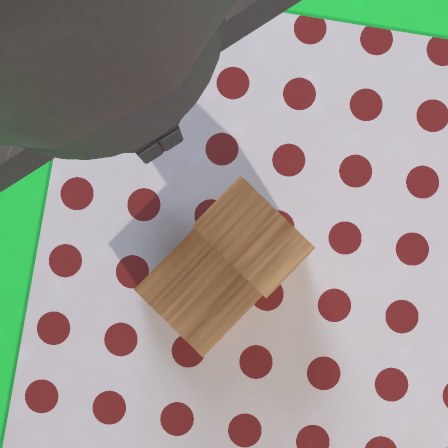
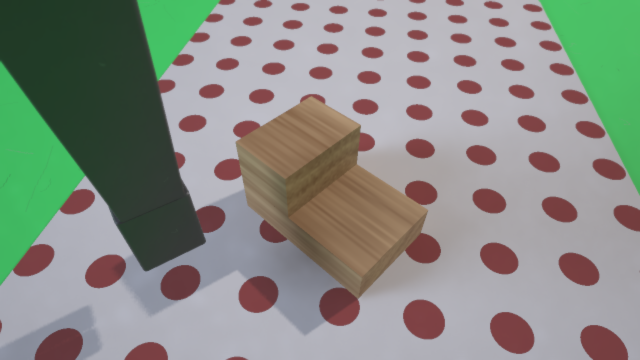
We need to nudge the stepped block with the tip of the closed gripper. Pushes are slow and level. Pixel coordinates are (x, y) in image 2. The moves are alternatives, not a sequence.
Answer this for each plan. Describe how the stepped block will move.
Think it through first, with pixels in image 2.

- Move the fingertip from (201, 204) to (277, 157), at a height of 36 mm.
Center of mass: (320, 188)
Looking along the push, its line passes 13 mm left of the center of mass.
Pushing on the left turns it clockwise.
Answer: It slides, and turns clockwise by about 20° (seen from above).

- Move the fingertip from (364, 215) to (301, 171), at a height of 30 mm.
Center of mass: (320, 188)
Looking along the push, its line passes 8 mm left of the center of mass.
Pushing on the left turns it clockwise.
Answer: It slides, and turns clockwise by about 15° (seen from above).

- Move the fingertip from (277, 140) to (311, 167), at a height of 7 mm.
Center of mass: (320, 188)
Looking along the push, its line passes 12 mm left of the center of mass.
Pushing on the left turns it clockwise.
Answer: It slides, and turns clockwise by about 15° (seen from above).

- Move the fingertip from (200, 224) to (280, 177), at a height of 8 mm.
Center of mass: (320, 188)
Looking along the push, its line passes 24 mm left of the center of mass.
Pushing on the left turns it clockwise.
Answer: It slides, and turns clockwise by about 30° (seen from above).

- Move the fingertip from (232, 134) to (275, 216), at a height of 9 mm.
Center of mass: (320, 188)
Looking along the push, its line passes 23 mm right of the center of mass.
Pushing on the right turns it counterclockwise.
Answer: It slides, and turns counterclockwise by about 30° (seen from above).
